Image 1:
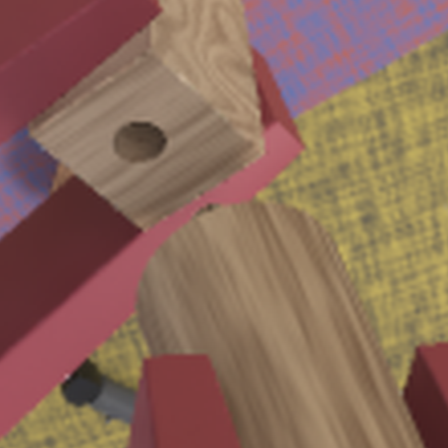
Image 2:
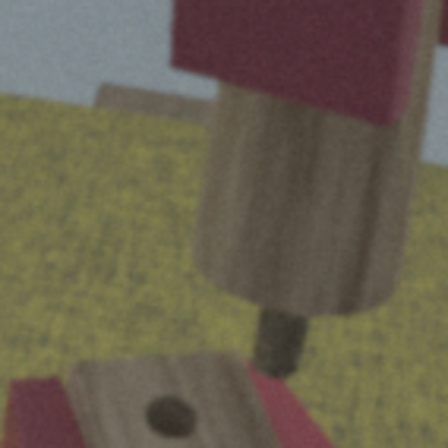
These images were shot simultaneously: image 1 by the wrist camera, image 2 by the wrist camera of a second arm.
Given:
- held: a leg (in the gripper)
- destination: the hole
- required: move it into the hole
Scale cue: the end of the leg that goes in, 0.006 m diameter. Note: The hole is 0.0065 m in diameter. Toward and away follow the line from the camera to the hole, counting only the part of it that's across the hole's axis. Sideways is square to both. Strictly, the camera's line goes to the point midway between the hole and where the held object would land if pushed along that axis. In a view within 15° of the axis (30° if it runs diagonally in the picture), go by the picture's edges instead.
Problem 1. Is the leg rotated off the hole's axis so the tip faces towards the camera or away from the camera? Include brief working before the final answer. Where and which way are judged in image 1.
Tip at (211, 223)
30 mm back along its center line: (276, 381)
If it were straight, that would be at (226, 418)
The difference has a component of 27.2 px towards the camera
At about 6.02 px/mm, that's 27.2 / 6.02 = 4.5 mm
Its rear end leans asin(4.5 / 30) = 9° that way, so its tip points away from the camera
So: Away
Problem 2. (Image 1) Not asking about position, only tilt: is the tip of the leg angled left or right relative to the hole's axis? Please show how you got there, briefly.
Tip at (211, 223)
30 mm back along its center line: (276, 381)
If it were straight, that would be at (226, 418)
The difference has a component of 50.1 px right
At about 9.52 px/mm, that's 50.1 / 9.52 = 5.3 mm
Its rear end leans asin(5.3 / 30) = 10° that way, so its tip points left
So: Left
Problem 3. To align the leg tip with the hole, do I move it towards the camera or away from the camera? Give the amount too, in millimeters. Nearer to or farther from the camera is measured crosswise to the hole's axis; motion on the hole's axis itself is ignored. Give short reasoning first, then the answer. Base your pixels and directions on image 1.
Image 1: tip at (211, 223), hole at (139, 142)
Image 2: tip at (273, 366), hole at (171, 417)
Let g be the gap along the axis, d the offset away from image 1's camera, and s the offset to the right in image 1
s ≈ 8.0 mm
In image 1 it looks 10.1 mm out along the axis: 0.65 g + 0.76 d - 0.03 s = 10.1
In image 2 it looks 9.3 mm across the axis (right is positive): 1.0 d + 0.08 s = 9.3
Solving: g = 5.8 mm, d = 8.7 mm
So: 8.7 mm towards
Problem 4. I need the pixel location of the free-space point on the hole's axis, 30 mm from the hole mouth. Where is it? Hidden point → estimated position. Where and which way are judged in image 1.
(146, 329)
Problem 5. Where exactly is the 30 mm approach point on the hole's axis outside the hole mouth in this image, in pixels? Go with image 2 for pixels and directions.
(240, 215)
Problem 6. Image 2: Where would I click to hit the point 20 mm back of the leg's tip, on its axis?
(305, 208)
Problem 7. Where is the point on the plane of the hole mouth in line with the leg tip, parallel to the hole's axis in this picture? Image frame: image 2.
(259, 400)
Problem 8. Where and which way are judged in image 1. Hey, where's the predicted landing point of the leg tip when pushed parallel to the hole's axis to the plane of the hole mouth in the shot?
(208, 190)
